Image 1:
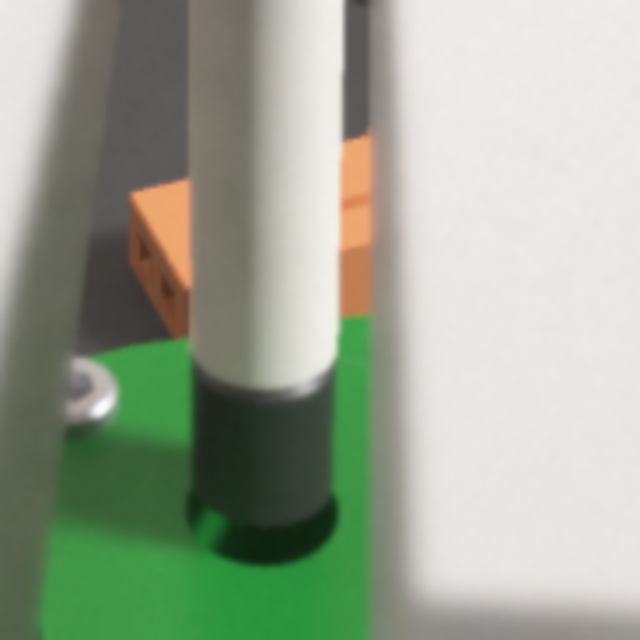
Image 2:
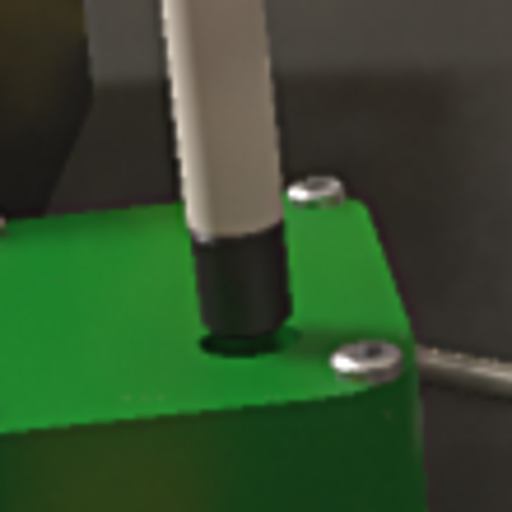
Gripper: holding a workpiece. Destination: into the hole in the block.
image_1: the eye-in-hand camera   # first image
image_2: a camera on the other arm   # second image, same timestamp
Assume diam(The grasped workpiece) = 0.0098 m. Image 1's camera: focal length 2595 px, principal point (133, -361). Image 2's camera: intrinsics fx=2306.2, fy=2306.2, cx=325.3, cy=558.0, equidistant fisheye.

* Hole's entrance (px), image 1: (261, 509)
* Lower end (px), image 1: (262, 490)
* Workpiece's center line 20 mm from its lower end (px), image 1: (263, 242)
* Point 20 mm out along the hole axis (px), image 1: (265, 279)
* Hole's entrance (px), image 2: (249, 339)
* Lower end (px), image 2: (247, 323)
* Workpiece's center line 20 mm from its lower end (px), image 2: (228, 143)
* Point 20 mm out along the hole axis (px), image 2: (231, 154)
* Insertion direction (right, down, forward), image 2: [0.08, 0.90, 0.44]
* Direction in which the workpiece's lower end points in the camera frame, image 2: [0.08, 0.86, 0.51]
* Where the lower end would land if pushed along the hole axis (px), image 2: (249, 339)
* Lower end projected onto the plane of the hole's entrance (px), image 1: (261, 509)
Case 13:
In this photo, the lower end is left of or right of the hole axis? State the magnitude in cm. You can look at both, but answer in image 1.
0.00 cm
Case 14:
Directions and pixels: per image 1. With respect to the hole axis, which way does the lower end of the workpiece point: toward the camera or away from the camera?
Toward
